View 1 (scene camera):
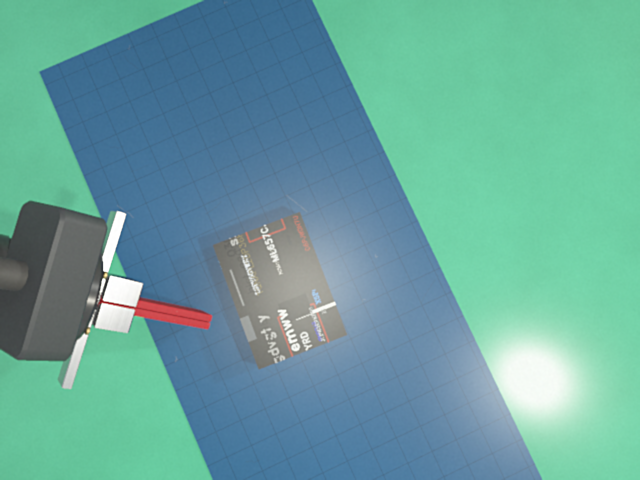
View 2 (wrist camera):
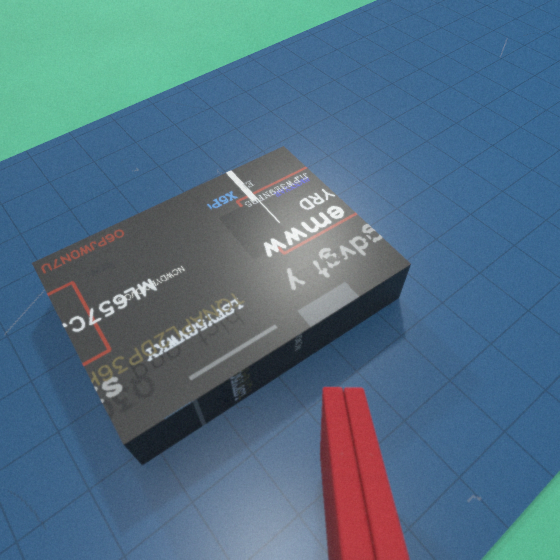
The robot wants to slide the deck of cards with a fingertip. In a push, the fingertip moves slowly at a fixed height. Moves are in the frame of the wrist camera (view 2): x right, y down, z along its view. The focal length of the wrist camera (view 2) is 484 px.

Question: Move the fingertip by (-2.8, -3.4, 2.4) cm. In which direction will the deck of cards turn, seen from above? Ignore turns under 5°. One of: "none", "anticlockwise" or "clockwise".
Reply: none
